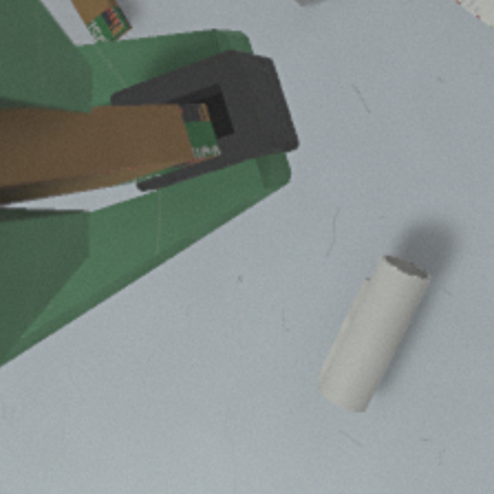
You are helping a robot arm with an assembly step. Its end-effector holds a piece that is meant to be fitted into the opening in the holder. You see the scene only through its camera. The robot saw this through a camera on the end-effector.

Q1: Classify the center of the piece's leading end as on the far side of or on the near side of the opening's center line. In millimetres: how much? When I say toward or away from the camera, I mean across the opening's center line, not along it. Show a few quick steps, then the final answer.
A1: Tip at (172,143), opening at (186,121)
Gap along the axis ≈ 16.5 mm
Pushed straight in, it lands at (205,141)
Its miss has a component of 18.5 px to the near side
Scale that way ≈ 5.7 px/mm
Offset = 18.5 / 5.7 = 3.2 mm
Answer: near side, 3.2 mm
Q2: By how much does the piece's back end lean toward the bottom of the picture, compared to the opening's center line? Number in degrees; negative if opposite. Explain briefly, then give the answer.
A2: Tip at (172,143)
30 mm back along its center line: (82,153)
If it were straight, that would be at (96,147)
The difference has a component of 5.2 px toward the bottom of the picture
At about 7.74 px/mm, that's 5.2 / 7.74 = 0.7 mm
Its back end leans asin(0.7 / 30) = 1° that way, so its tip points toward the top of the picture
Answer: 1
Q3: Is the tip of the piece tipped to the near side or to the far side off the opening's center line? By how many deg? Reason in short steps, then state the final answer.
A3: If it were straight, the piece would be seen about 19° from end-on
It's seen about 23° from end-on
Its back end leans 23 - 19 = 4° to the far side, so its tip points to the near side
Answer: near side, 4 deg
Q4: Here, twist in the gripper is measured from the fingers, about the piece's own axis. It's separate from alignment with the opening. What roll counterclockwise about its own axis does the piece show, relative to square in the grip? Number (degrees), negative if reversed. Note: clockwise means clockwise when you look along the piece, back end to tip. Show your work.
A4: Across its tip, its midline runs from (164,118) to (180,168)
Square in the fingers, that would run from (172,117) to (172,169)
So it's rolled about 19° counterclockwise
Answer: 19
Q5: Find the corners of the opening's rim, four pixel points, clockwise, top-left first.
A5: (139,111), (219,82), (234,133), (154,160)
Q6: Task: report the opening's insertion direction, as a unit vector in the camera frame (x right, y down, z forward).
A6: [0.42, -0.04, 0.91]
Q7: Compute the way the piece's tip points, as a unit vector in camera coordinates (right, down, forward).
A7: [0.48, -0.06, 0.88]
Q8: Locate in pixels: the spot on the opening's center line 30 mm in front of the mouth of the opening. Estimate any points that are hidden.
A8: (119,121)
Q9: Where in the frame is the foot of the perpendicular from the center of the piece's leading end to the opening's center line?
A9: (152,121)
